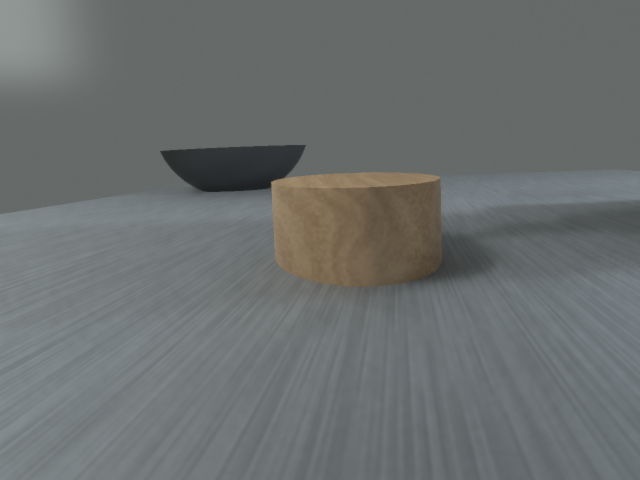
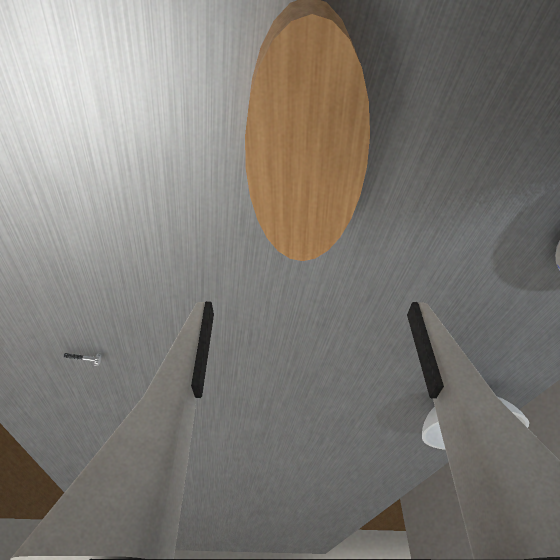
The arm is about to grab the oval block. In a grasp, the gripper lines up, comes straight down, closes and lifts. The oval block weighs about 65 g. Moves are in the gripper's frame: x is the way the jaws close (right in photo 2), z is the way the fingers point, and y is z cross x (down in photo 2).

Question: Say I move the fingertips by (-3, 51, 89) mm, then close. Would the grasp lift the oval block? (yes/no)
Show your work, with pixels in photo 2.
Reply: Open fingertips: (237, 239) and (346, 240)
Their height above the table: 9 mm
Way in: clear.
The fingers overlap it by 15 mm from their tips.
They meet a corner or a slope.
That's too steep for friction to hold.
Answer: no

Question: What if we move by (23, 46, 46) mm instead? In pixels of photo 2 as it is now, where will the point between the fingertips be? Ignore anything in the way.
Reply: (347, 293)

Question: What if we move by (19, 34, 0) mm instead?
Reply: (357, 363)
